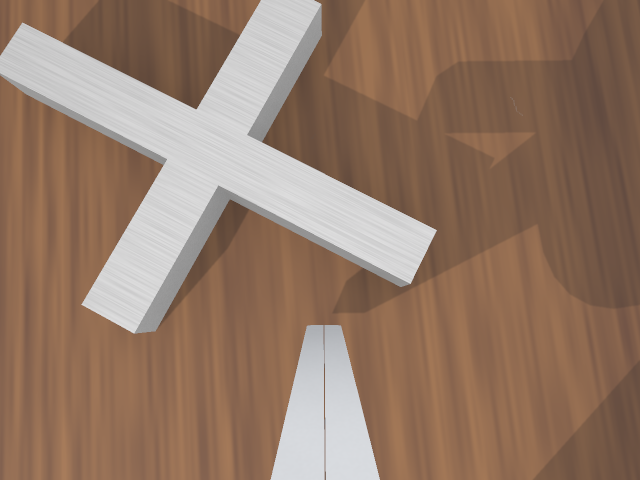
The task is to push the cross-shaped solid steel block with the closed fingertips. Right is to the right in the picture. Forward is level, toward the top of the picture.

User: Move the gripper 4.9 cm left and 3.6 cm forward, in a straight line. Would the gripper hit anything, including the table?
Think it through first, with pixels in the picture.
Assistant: Path of the gripper's tip: (324, 331) to (138, 195)
Height above the table: 0.5 cm to 0.5 cm
After 3.6 cm, a finger hits the cross-shaped solid steel block at (194, 243).
Answer: Yes.
